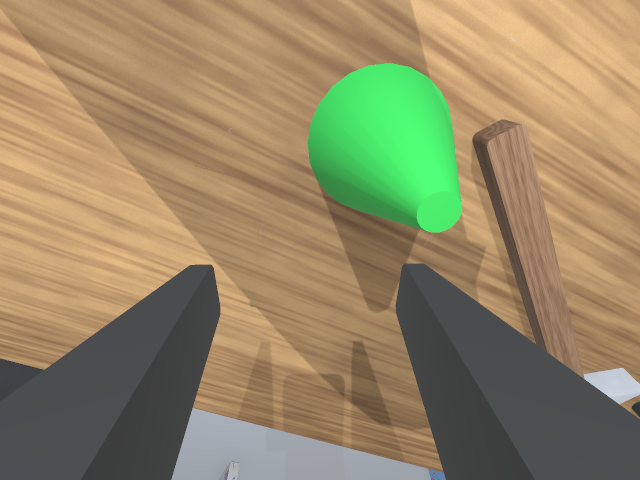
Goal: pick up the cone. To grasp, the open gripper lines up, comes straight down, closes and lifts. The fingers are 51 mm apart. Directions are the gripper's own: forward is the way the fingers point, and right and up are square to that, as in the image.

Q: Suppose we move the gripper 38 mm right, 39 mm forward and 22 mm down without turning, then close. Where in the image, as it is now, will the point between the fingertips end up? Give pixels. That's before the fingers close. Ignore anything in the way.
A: [399, 272]

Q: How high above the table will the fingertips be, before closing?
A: 72 mm

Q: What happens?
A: The fingers miss it, and close on air.

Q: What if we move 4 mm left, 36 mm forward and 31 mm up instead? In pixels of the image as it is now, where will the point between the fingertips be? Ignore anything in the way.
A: [296, 148]

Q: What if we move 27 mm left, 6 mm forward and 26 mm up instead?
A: [203, 193]
